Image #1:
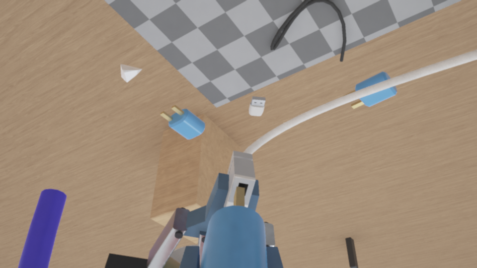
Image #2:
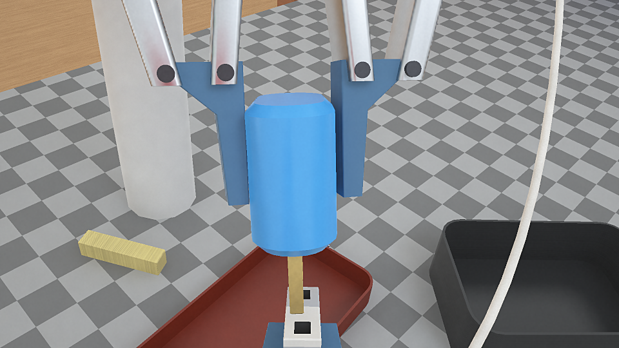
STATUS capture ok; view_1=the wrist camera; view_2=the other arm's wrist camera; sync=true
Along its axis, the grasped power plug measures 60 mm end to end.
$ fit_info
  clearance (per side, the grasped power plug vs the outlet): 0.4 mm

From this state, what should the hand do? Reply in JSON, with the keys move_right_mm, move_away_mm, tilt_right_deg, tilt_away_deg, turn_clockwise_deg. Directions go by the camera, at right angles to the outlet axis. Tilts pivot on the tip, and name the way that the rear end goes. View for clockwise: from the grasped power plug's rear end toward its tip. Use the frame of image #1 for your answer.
{"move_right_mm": 1.3, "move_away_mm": 2.3, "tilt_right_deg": 3, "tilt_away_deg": -1, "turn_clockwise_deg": 1}

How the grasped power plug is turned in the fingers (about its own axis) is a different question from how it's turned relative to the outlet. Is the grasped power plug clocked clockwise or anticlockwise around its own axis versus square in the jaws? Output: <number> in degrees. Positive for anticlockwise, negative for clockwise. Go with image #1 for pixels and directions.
-12
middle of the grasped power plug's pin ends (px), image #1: (234, 209)
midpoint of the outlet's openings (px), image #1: (237, 207)
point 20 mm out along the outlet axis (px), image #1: (238, 232)
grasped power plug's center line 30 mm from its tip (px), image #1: (232, 253)
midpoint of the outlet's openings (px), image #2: (302, 310)
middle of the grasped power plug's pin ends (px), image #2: (297, 292)
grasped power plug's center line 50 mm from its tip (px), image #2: (291, 134)
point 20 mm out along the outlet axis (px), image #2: (303, 249)
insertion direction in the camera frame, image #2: [-0.02, 0.98, 0.22]
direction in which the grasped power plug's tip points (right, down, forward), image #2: [0.03, 0.97, 0.25]
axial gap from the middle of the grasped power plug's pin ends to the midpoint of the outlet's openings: 5.2 mm
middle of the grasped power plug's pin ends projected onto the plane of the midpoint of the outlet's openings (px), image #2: (296, 307)
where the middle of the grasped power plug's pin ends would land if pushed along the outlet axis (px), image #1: (234, 203)
